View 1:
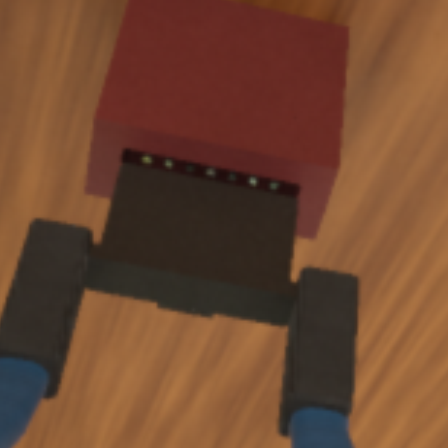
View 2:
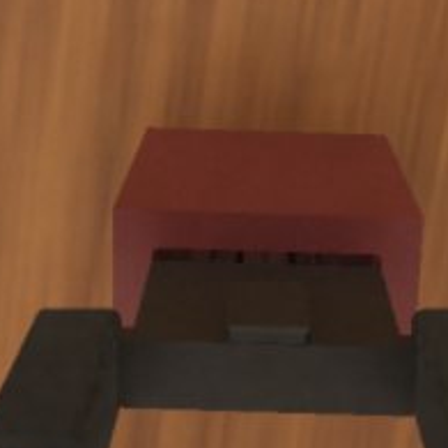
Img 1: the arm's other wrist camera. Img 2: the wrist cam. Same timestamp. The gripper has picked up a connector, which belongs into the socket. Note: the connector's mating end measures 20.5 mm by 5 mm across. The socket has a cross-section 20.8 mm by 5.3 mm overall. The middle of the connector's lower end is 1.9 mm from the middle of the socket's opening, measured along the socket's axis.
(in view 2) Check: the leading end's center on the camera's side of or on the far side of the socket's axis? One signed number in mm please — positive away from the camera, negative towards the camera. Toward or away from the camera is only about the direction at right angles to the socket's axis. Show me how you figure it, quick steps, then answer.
View 2: leading end at [265, 288], socket at [266, 278]
View 1: leading end at [208, 193], socket at [209, 182]
Let g be the gap along the axis, d the offset away from view 2's camera, and s the offset to the right in view 2
s ≈ -0.1 mm
In view 2 it looks 0.9 mm out along the axis: 0.42 g + 0.91 d = 0.9
In view 1 it looks 1.3 mm out along the axis: 0.71 g - 0.7 d + 0.01 s = 1.3
Solving: g = 1.9 mm, d = 0.1 mm
Final answer: 0.1
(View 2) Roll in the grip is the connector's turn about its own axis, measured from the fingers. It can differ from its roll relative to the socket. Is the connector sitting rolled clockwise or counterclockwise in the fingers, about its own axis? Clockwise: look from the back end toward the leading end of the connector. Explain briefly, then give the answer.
Across its leading end, its midline runs from [150, 285] to [380, 292]
Square in the fingers, that would run from [150, 288] to [380, 289]
So it's rolled about 2° clockwise
Final answer: Clockwise
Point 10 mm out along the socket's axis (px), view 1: [197, 246]
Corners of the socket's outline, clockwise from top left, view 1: [122, 147], [302, 184], [292, 215], [117, 179]
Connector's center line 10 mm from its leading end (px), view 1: [196, 258]
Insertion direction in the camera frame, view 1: [0.05, -0.72, 0.69]
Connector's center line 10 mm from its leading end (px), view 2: [266, 345]
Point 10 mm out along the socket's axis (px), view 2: [266, 332]
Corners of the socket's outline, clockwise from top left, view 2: [152, 247], [381, 254], [378, 308], [151, 301]
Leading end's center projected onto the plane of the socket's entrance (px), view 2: [265, 279]
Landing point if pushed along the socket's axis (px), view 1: [210, 181]
